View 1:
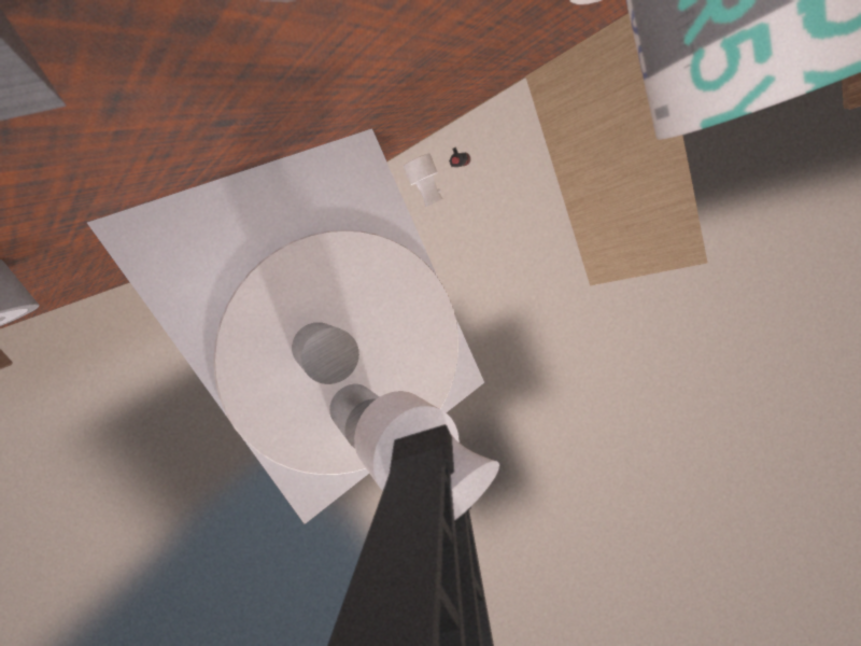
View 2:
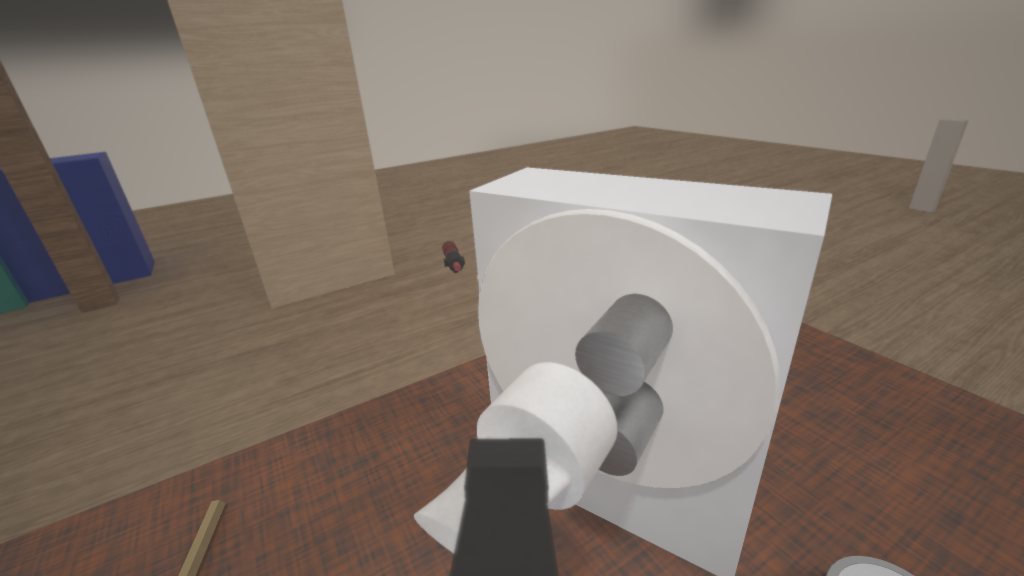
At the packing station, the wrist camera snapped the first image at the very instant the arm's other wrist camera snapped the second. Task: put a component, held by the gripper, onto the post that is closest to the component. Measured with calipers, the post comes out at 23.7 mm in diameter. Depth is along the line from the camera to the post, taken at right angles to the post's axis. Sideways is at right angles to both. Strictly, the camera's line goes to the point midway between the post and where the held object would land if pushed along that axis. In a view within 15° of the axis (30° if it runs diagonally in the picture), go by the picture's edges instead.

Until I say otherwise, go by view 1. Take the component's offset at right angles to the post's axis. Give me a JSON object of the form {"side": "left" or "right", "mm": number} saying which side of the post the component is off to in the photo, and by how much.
{"side": "right", "mm": 1.9}
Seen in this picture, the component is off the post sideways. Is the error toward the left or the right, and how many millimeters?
Toward the right, 1.9 mm
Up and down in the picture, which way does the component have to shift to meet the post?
Down
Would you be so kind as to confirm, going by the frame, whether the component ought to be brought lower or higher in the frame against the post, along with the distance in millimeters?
Lower, 4.6 mm
